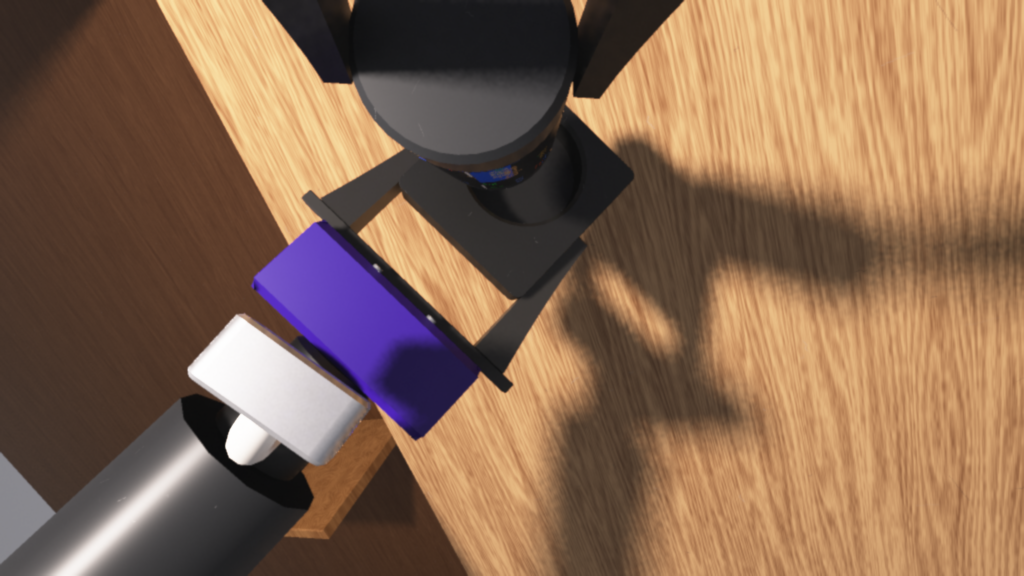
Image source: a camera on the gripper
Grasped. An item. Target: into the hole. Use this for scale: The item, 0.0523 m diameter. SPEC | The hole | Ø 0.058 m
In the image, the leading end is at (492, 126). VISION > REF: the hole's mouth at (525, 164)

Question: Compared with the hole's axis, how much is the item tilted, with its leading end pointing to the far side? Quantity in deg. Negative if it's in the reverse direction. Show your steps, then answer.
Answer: Leading end at (492, 126)
50 mm back along its center line: (482, 98)
If it were straight, that would be at (507, 65)
The difference has a component of 37.7 px to the near side
At about 2.95 px/mm, that's 37.7 / 2.95 = 12.8 mm
Its tail end leans asin(12.8 / 50) = 15° that way, so its leading end points to the far side
Final answer: 15
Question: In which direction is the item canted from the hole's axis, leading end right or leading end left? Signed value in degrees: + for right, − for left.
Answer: 5
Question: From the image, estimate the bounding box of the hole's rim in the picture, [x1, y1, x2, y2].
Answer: [466, 107, 582, 222]
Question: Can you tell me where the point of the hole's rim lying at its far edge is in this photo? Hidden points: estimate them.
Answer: (544, 111)
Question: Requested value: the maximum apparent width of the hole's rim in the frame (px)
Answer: 119 px
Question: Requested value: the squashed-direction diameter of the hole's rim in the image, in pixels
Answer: 113 px
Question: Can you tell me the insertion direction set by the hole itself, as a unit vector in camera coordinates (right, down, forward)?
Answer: [-0.13, 0.09, 0.99]
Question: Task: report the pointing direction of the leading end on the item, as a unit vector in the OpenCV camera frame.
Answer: [0.03, -0.13, 0.99]
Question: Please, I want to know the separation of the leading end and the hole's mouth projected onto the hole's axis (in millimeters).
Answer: 36.2 mm
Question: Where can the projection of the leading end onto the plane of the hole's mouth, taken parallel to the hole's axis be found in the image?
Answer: (485, 156)
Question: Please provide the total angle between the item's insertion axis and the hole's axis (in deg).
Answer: 16°
